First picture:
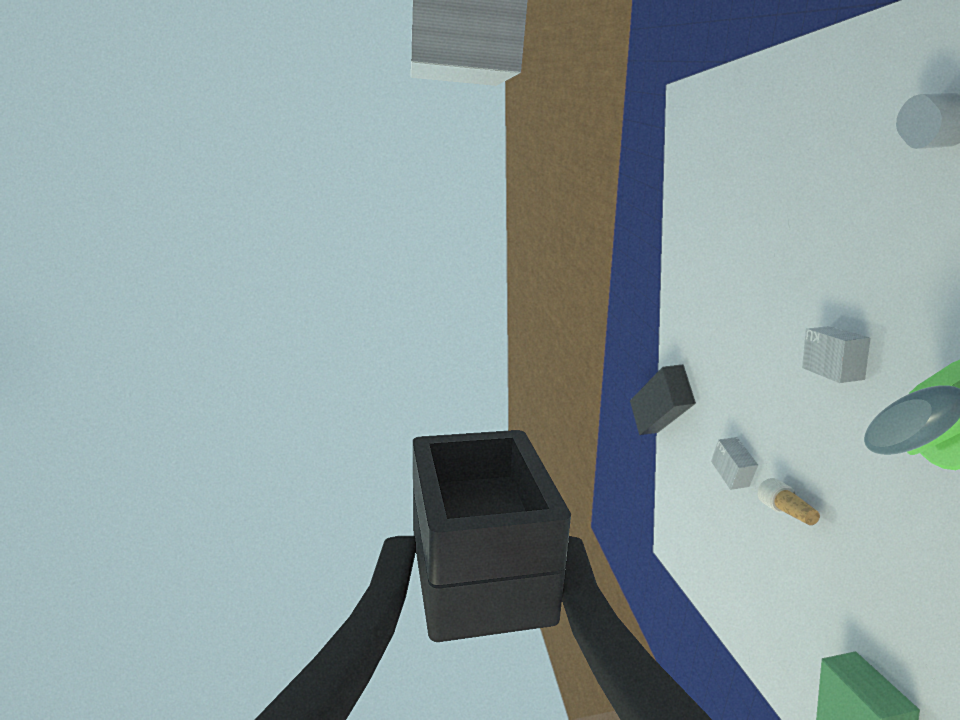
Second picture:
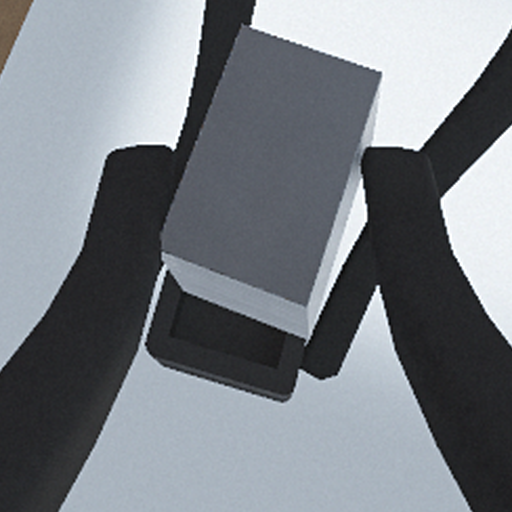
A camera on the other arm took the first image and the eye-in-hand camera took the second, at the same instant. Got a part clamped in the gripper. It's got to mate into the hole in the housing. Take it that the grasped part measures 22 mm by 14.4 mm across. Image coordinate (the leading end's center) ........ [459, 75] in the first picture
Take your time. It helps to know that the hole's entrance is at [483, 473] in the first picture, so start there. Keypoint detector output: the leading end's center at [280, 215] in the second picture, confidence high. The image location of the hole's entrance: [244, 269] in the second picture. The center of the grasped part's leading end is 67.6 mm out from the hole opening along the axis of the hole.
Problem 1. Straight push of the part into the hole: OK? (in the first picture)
No. Tilt the part's tail end 2.3° left, pivoting on its leading end. Twist it 4.7° counterclockwise, as seen from its tail end. Shift the part 0.6 cm right. Then guide it straight in.

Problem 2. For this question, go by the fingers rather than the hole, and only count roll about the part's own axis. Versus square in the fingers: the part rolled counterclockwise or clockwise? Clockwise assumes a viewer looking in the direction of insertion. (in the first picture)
clockwise
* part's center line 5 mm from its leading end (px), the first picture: [461, 37]
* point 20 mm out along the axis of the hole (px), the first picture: [488, 375]
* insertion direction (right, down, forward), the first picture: [-0.04, 0.93, 0.36]
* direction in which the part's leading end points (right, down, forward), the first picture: [-0.08, 0.93, 0.35]
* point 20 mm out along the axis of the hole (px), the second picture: [243, 249]
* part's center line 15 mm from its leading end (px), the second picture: [276, 186]
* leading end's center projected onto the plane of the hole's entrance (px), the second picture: [276, 292]
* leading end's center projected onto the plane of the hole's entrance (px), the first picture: [452, 470]

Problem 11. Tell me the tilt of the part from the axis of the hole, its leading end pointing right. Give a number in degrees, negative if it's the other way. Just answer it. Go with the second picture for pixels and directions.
2.3

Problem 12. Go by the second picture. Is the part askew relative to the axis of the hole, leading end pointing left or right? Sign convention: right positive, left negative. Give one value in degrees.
2.3
